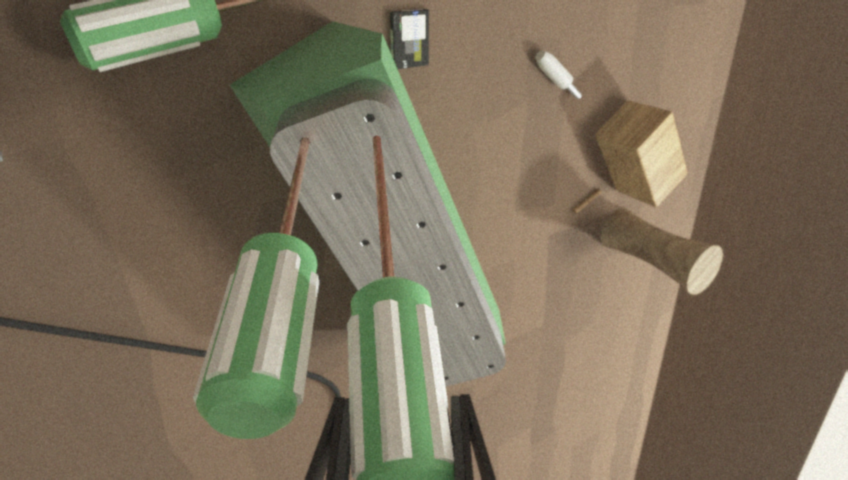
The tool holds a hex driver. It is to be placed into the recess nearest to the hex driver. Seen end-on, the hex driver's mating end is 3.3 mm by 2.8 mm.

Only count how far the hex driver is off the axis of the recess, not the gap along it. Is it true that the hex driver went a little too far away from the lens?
Yes

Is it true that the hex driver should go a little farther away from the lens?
No

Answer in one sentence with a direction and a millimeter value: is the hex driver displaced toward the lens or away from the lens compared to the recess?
It is displaced 1 mm away from the lens.

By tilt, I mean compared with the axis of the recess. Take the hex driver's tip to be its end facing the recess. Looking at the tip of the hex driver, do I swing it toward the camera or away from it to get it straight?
Away

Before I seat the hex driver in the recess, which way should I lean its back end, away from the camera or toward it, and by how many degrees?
Toward the camera, by 8.0 degrees.

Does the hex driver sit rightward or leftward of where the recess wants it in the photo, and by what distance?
Rightward, 3 mm

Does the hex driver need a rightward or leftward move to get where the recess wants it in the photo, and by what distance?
Leftward, 3 mm

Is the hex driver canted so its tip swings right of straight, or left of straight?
Left
